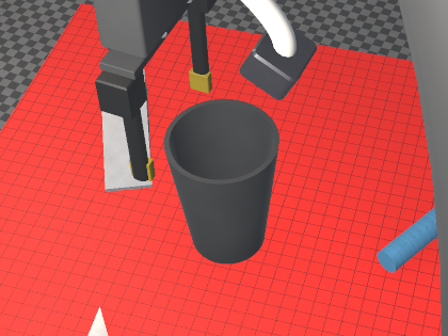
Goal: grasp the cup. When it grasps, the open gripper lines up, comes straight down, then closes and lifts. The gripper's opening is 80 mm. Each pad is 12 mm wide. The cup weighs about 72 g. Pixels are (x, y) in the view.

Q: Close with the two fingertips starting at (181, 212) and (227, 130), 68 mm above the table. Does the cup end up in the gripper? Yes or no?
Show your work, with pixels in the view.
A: Way in: clear.
The fingers overlap it by 35 mm from their tips.
Width at the pads: 69 mm
Once gripped, the pads press on it about 20° from head-on.
Weight: about 72 g
Center of mass: (225, 191), 14 mm horizontally from the middle of where it's gripped
The pads can hold that.
Answer: Yes
